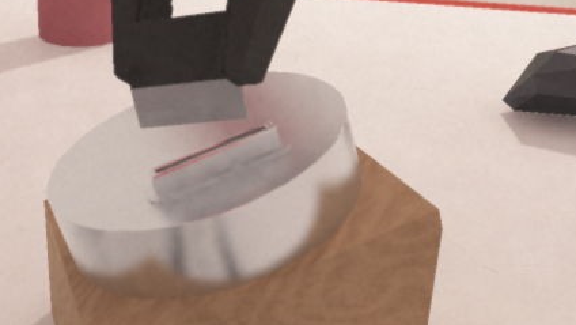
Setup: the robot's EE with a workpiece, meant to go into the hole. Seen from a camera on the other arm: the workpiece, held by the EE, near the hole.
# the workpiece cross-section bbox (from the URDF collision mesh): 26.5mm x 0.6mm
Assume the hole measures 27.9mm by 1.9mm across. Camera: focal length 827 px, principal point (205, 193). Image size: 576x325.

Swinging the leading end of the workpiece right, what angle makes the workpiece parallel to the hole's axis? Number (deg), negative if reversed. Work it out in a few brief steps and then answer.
Leading end at (193, 123)
20 mm back along its center line: (175, 41)
If it were straight, that would be at (167, 44)
The difference has a component of 8.0 px right
At about 4.47 px/mm, that's 8.0 / 4.47 = 1.8 mm
Its tail end leans asin(1.8 / 20) = 5° that way, so its leading end points left
=> 5
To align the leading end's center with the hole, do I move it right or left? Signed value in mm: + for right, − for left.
2.2
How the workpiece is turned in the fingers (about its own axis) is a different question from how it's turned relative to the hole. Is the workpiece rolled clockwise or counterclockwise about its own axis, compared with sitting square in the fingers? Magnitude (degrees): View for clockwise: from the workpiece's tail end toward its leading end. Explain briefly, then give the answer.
Across its leading end, its midline runs from (142, 128) to (245, 118)
Square in the fingers, that would run from (149, 121) to (239, 124)
So it's rolled about 17° counterclockwise
=> counterclockwise, 17°
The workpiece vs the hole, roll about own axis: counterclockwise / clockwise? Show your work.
Across its leading end, its midline runs from (142, 128) to (245, 118)
Matched to the hole, that would run from (141, 138) to (243, 108)
So it's rolled about 31° clockwise
=> clockwise
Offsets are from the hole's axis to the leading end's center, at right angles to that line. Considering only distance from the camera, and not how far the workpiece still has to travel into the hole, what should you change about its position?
Move it closer to the camera
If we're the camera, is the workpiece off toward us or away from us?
away from us
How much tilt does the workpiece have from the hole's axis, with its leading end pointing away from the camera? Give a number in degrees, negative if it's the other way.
-3
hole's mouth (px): (211, 148)
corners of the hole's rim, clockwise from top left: (154, 169), (264, 124), (267, 127), (156, 172)
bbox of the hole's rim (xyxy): [154, 124, 267, 172]
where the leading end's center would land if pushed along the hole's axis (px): (198, 140)
